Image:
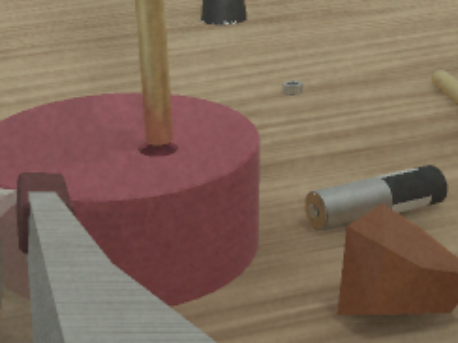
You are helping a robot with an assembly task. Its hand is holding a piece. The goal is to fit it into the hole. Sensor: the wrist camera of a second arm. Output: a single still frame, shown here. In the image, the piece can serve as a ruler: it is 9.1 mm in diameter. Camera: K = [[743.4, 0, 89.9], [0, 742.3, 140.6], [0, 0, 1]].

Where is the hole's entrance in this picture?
(158, 148)

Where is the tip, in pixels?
(159, 140)

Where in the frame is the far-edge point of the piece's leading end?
(159, 135)

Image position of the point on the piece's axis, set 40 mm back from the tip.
(151, 21)

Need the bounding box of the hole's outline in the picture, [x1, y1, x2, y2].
[140, 142, 175, 155]

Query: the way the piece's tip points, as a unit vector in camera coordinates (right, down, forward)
[0.10, 0.91, 0.40]

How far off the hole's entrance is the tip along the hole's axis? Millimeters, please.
1.6 mm

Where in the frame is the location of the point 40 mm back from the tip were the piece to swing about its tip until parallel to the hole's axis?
(154, 20)

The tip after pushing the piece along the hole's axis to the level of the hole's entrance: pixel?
(159, 145)

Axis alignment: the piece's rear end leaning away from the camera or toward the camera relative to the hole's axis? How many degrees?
Toward, 2.3°

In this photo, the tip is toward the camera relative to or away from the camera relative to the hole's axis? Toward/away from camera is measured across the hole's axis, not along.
Away

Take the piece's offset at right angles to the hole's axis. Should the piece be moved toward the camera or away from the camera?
toward the camera

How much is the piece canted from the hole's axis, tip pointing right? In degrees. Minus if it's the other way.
1.3

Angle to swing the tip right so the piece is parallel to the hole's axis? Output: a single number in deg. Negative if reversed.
-1.3

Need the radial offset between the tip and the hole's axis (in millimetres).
3.0 mm
